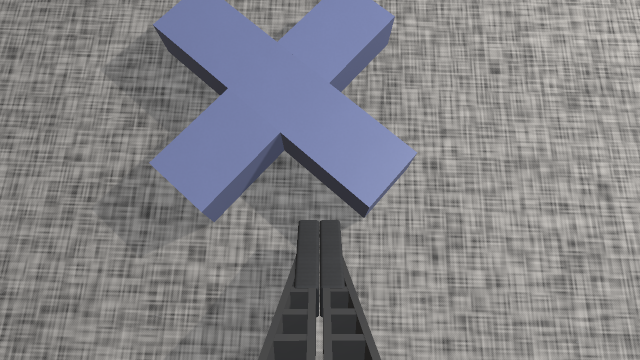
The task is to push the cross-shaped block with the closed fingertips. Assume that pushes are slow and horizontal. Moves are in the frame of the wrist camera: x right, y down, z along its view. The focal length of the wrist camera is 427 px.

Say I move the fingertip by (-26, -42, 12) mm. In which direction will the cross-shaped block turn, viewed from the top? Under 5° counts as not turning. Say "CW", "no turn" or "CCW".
CW

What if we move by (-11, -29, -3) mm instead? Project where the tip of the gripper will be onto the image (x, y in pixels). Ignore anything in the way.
(289, 153)

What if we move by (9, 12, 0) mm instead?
(342, 266)

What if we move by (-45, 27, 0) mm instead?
(196, 307)
